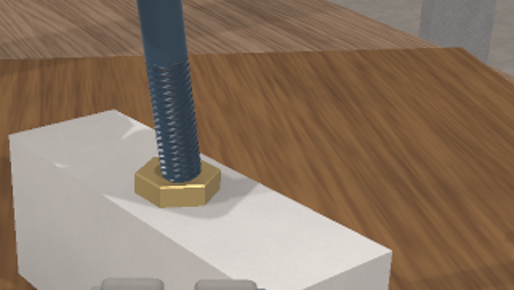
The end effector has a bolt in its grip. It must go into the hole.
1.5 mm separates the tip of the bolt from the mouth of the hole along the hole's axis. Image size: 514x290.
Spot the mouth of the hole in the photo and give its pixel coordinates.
[177, 170]
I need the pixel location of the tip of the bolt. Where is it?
[181, 171]
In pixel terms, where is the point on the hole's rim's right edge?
[201, 170]
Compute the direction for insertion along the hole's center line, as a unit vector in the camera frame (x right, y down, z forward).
[-0.01, 0.92, 0.40]
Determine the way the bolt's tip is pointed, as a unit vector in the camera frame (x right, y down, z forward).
[0.11, 0.83, 0.55]
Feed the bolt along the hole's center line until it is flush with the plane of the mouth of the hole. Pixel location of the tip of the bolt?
[181, 177]
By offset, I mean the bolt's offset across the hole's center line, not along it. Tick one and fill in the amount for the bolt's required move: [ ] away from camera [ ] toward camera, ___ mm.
Away from camera, 4.2 mm
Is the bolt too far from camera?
No
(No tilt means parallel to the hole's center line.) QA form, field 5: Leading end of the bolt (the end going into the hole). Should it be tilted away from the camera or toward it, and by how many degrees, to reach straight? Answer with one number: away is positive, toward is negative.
-10°
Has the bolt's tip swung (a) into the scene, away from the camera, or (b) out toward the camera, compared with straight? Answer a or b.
a
